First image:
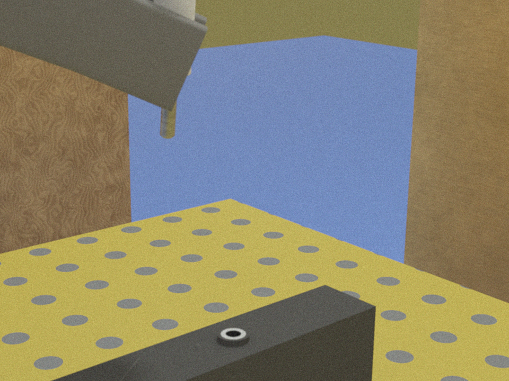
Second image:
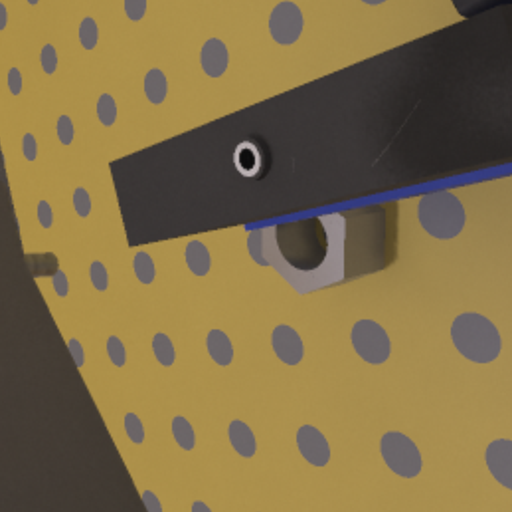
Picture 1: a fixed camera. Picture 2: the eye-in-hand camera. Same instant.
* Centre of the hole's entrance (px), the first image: (233, 333)
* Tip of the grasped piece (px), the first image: (167, 137)
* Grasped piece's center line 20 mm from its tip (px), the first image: (171, 64)
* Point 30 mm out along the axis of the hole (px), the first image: (233, 233)
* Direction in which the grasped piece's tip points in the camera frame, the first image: [-0.09, 0.92, 0.39]
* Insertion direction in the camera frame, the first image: [-0.01, 0.96, 0.29]
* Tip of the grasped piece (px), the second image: (54, 264)
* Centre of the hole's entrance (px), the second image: (247, 159)
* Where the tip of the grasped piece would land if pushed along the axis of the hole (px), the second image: (310, 212)
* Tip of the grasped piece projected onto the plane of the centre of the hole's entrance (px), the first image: (170, 330)

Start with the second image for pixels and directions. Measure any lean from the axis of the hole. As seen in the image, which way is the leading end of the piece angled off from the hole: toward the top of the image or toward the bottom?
bottom

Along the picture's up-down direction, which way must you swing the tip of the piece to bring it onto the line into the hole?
Upward

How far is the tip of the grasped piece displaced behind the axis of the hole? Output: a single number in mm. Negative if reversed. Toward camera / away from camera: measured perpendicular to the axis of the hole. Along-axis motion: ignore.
-13

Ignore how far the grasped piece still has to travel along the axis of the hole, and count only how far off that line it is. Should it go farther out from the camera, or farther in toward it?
Farther out from the camera, 13 mm.

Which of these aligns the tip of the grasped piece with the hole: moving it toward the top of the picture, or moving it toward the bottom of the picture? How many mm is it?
Up, 12 mm

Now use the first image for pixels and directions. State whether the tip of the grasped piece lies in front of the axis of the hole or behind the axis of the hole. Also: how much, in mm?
Behind, 3 mm

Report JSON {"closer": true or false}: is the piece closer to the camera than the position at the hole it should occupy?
{"closer": false}

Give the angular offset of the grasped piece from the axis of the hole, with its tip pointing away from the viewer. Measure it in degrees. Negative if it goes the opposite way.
6

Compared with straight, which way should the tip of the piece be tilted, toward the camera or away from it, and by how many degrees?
Toward the camera, 6°
